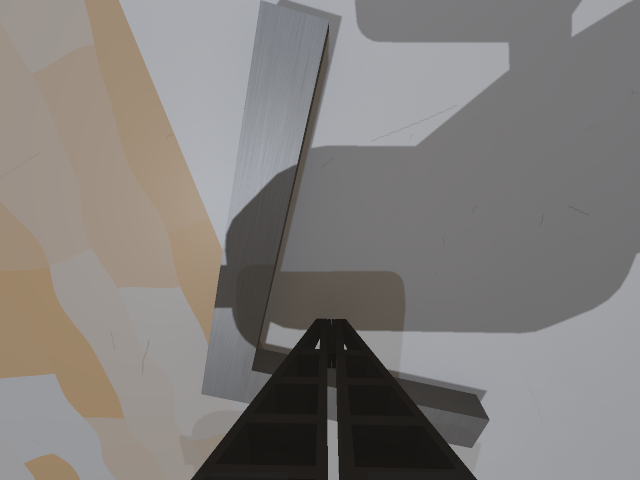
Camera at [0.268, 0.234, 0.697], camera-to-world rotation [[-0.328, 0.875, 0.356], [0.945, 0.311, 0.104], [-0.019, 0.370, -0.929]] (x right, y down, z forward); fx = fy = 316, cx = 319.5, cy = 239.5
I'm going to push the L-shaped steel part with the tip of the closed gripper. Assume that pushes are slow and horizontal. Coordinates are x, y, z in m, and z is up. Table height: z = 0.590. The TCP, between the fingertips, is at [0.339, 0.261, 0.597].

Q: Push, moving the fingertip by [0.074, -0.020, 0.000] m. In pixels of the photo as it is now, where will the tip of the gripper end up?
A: [235, 439]

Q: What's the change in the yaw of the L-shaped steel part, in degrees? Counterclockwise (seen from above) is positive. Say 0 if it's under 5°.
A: -6
